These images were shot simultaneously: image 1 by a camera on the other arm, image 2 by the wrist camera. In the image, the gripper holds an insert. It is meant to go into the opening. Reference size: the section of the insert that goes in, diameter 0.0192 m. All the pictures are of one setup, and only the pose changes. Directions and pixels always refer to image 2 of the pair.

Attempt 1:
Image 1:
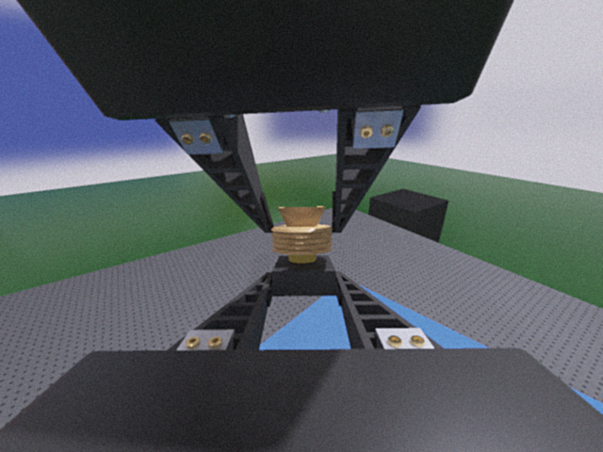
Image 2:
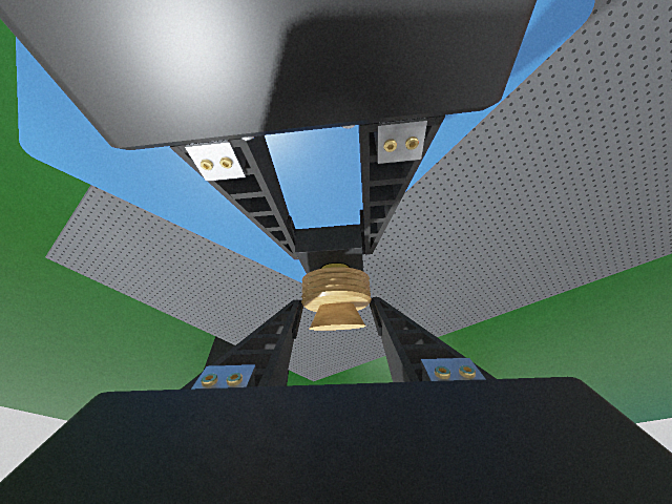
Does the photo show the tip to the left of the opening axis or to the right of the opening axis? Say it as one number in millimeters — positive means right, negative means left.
0
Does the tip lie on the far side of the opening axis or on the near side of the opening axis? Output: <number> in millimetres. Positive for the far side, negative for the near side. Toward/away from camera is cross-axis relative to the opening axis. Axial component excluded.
0
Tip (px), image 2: (335, 269)
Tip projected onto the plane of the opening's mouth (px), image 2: (335, 268)

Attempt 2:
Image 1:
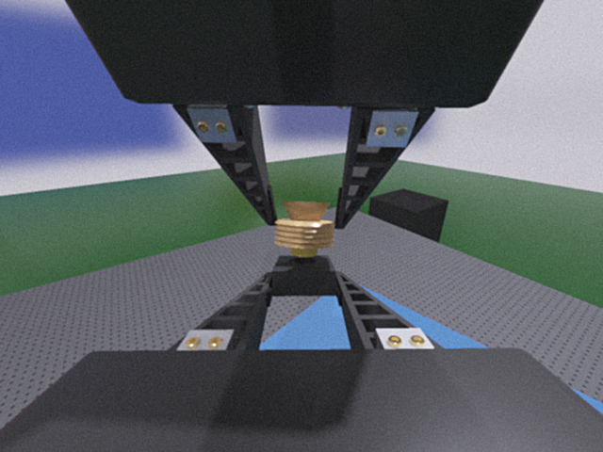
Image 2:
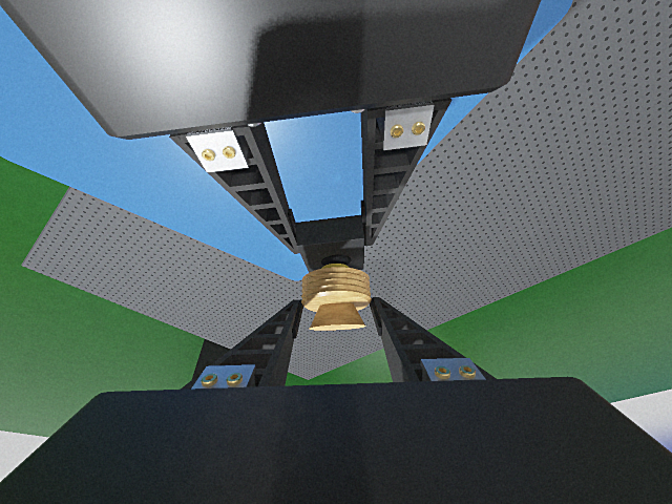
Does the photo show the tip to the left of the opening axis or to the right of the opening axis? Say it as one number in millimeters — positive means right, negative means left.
-1
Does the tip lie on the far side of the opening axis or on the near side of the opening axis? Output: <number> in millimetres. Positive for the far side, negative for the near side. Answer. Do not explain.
3
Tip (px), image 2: (335, 269)
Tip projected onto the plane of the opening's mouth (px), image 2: (334, 263)

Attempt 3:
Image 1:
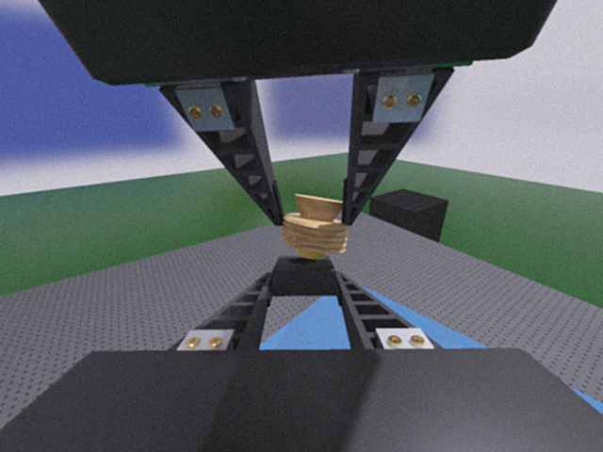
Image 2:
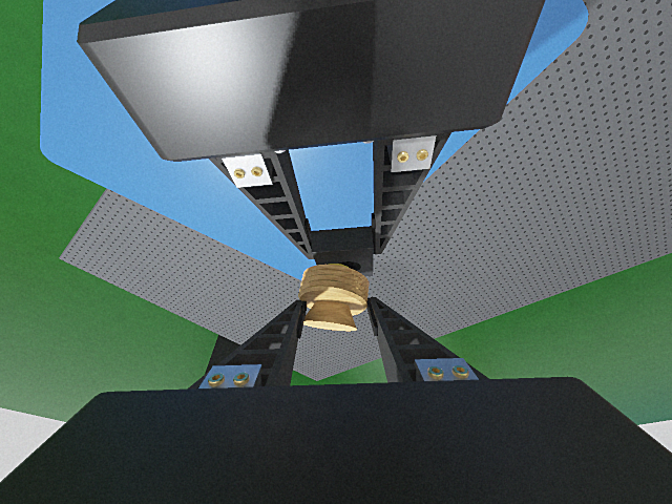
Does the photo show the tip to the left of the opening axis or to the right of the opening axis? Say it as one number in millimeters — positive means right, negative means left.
-6
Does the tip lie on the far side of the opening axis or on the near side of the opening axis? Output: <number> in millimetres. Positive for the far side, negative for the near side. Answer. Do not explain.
-11
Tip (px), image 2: (337, 270)
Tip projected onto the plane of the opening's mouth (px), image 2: (337, 261)

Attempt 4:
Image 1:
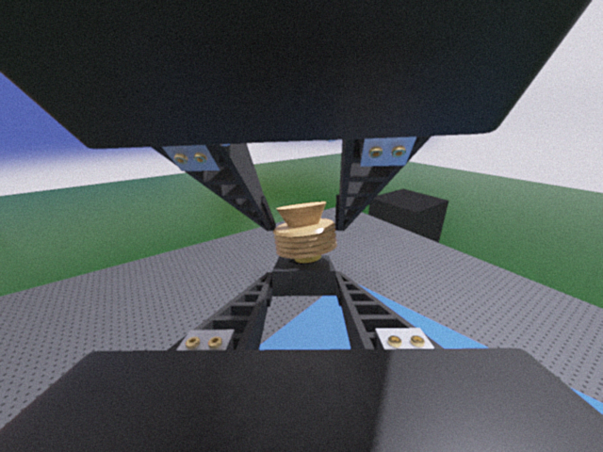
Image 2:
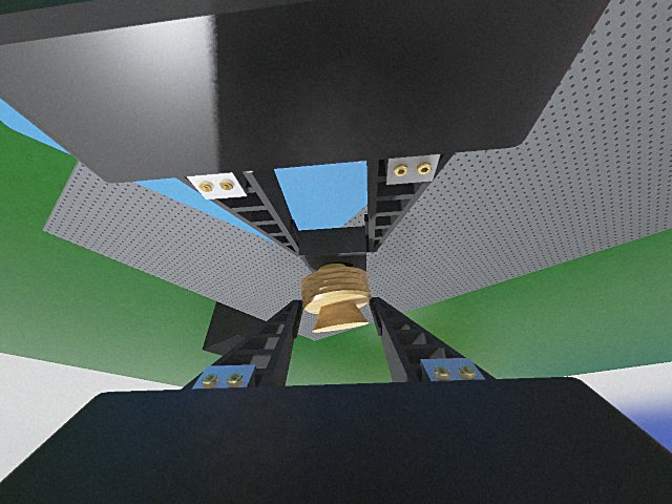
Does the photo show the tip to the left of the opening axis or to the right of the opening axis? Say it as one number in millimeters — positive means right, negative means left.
-4
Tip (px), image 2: (332, 269)
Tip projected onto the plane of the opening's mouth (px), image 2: (332, 266)

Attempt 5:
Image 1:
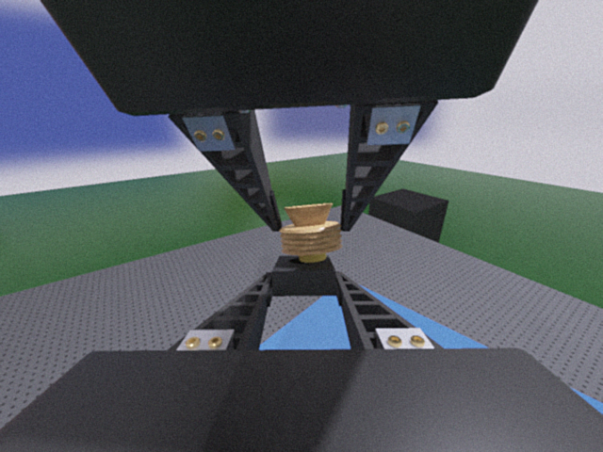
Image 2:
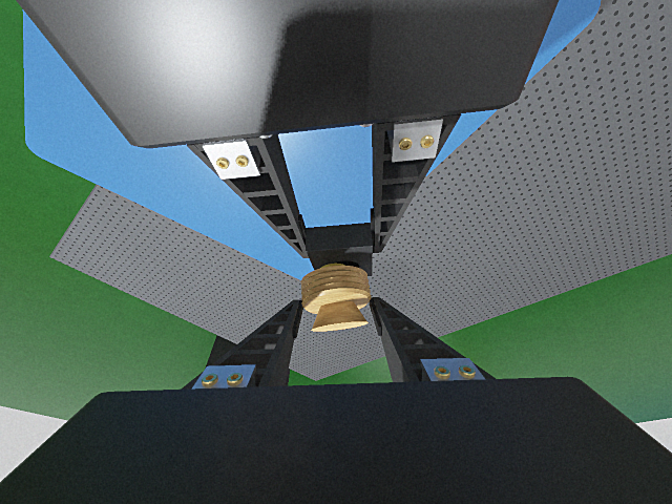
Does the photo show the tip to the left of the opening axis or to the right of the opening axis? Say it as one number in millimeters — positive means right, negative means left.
-7
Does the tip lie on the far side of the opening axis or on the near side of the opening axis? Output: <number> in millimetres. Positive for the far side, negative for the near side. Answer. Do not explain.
0
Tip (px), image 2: (333, 269)
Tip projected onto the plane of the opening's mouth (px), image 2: (333, 267)

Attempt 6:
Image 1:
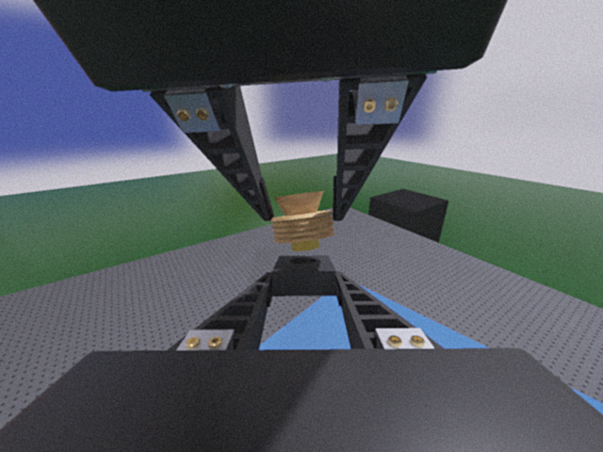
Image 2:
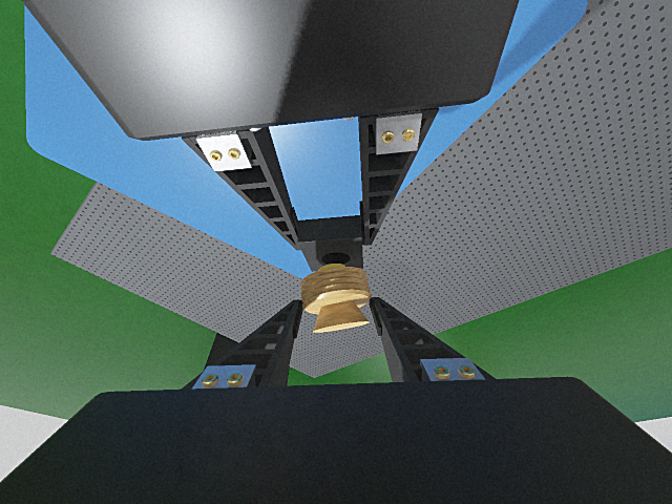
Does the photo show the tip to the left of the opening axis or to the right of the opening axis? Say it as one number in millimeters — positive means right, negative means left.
-3
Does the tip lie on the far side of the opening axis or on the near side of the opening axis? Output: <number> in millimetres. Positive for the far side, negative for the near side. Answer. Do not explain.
-4
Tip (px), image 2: (332, 269)
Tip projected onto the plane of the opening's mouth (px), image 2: (331, 256)
